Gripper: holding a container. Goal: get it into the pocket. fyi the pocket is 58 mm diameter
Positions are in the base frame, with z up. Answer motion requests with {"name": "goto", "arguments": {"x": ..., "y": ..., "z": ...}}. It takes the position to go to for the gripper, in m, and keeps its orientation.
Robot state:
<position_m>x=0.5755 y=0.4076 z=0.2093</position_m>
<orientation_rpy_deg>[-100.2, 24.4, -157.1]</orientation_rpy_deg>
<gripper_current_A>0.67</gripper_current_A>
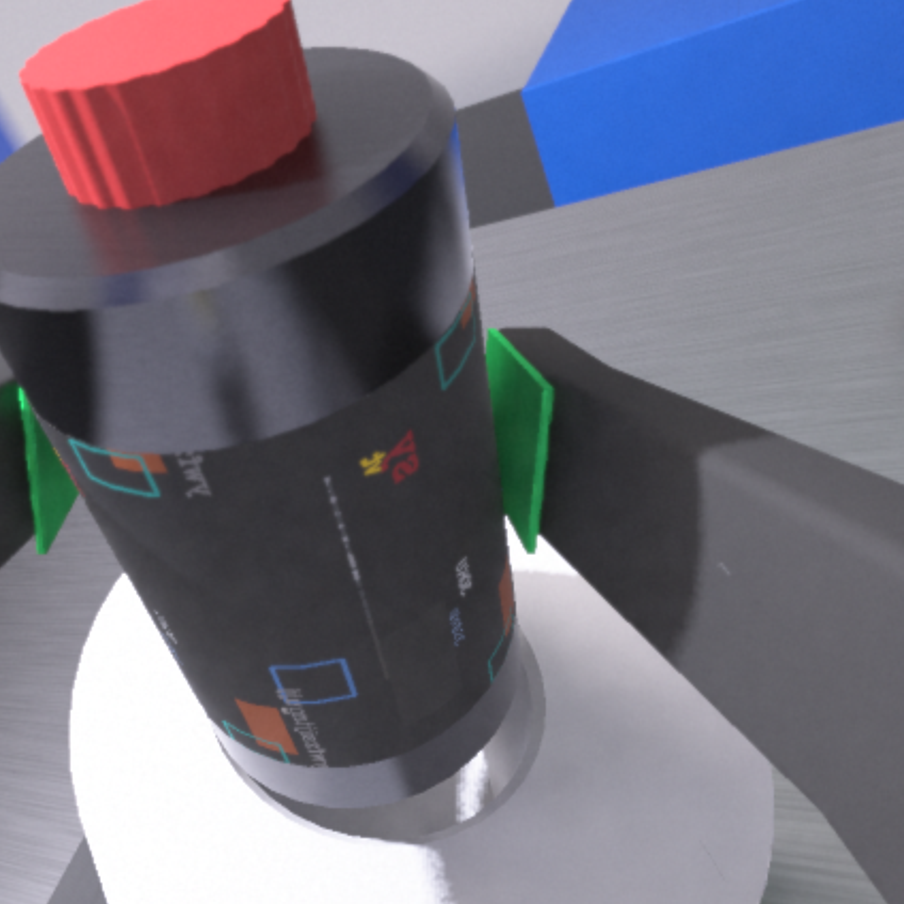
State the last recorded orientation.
[-100.2, 24.4, -157.1]
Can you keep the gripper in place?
{"name": "goto", "arguments": {"x": 0.5755, "y": 0.4076, "z": 0.2093}}
